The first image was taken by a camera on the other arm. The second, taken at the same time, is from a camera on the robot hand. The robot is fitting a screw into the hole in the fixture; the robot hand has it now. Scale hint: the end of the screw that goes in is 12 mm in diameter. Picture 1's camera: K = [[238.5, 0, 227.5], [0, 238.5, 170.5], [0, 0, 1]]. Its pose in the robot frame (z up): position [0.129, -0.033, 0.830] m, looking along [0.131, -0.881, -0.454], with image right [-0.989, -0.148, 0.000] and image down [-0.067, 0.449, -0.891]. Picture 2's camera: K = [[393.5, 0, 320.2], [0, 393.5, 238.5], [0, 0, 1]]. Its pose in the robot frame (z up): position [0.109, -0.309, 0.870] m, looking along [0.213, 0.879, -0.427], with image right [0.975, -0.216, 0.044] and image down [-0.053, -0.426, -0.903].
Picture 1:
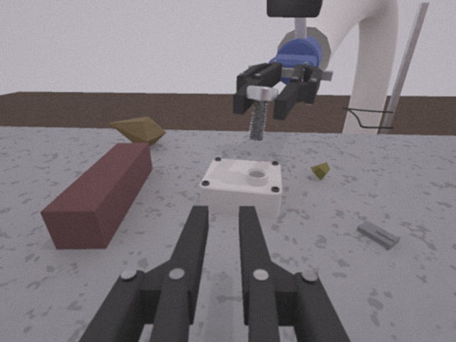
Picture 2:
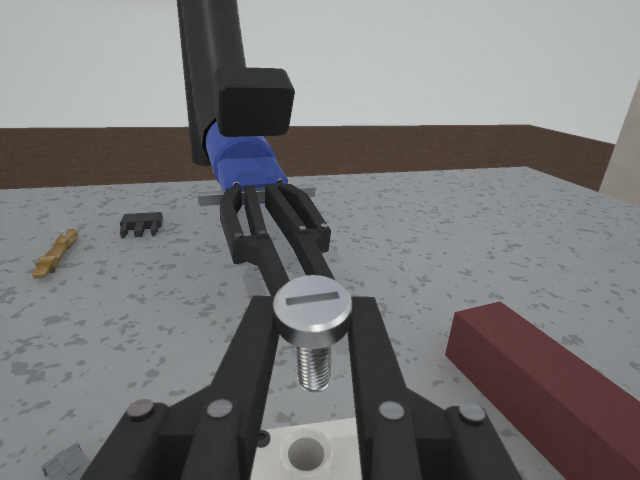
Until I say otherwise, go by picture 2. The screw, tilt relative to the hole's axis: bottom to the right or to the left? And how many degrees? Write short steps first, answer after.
Bottom at (313, 378)
30 mm back along its center line: (313, 319)
If it were straight, that would be at (317, 307)
The difference has a component of 3.9 px to the left
At about 3.23 px/mm, that's 3.9 / 3.23 = 1.2 mm
Its tail end leans asin(1.2 / 30) = 2° that way, so its bottom points to the right
=> 2 degrees right
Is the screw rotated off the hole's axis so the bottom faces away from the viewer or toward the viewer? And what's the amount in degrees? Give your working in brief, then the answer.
If it were straight, the screw would be seen about 45° from end-on
It's seen about 34° from end-on
Its tail end leans 45 - 34 = 11° toward the viewer, so its bottom points away from the viewer
=> 11 degrees away
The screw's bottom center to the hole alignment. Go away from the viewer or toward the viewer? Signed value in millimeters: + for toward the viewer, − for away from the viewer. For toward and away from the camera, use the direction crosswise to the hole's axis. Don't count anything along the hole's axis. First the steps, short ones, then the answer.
Picture 2: bottom at (313, 378), hole at (306, 450)
Picture 1: bottom at (255, 140), hole at (257, 172)
Let g be the gap along the axis, d the offset away from picture 2's camera, and s the offset to the right in picture 2
s ≈ 1.6 mm
In picture 2 it looks 22.1 mm out along the axis: 0.59 g + 0.8 d - 0.01 s = 22.1
In picture 1 it looks 24.9 mm out along the axis: 0.89 g - 0.44 d + 0.11 s = 24.9
Solving: g = 30.4 mm, d = 5.2 mm
=> 5.2
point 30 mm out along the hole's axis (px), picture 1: (259, 139)
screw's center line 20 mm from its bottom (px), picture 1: (259, 113)
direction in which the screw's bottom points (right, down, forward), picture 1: [-0.11, 0.95, 0.30]
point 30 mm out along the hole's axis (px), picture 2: (308, 390)
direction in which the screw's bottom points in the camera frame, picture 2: [0.00, 0.81, 0.59]
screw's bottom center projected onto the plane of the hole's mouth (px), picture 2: (311, 438)
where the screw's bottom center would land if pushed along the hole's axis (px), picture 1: (253, 175)
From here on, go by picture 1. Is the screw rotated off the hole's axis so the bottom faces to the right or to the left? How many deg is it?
5 degrees left
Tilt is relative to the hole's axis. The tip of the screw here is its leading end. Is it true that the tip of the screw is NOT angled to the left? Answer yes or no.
no
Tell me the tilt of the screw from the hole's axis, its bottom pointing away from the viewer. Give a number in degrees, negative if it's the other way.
-10
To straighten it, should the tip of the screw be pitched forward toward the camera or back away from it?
The tip should be pitched back away from the camera.
